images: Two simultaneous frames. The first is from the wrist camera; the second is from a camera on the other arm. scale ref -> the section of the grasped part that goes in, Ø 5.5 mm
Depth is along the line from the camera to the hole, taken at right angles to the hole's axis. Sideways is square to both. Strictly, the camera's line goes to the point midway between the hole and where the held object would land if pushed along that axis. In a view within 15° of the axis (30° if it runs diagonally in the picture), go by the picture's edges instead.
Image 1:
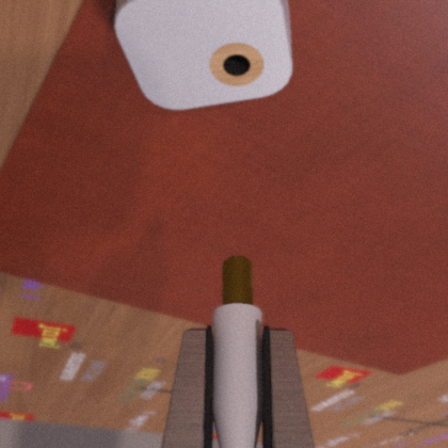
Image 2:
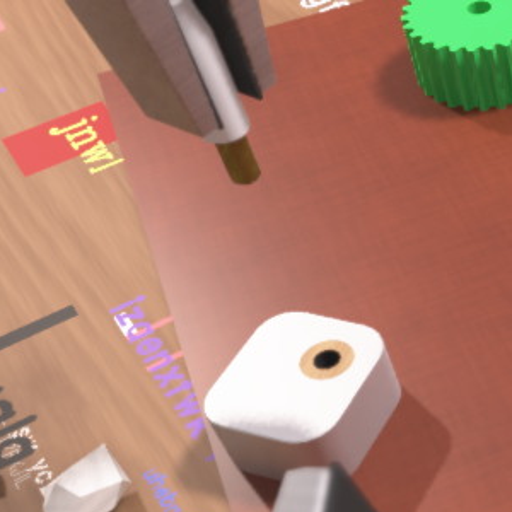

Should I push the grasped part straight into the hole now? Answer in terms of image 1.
Yes. It's lined up and straight, so push it straight in.
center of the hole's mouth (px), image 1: x=236, y=65
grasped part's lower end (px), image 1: x=237, y=260
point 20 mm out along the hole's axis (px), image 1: x=237, y=137
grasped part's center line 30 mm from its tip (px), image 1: x=237, y=417
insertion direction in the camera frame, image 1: [0.00, -0.91, 0.41]
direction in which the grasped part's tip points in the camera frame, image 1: [0.00, -0.91, 0.41]
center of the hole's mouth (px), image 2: x=326, y=359
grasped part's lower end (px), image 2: x=247, y=178
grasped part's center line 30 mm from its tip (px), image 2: x=182, y=31
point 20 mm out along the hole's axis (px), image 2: x=297, y=293
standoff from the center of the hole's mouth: 49 mm
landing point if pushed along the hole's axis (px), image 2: x=326, y=359
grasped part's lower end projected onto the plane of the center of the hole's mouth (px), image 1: x=236, y=65
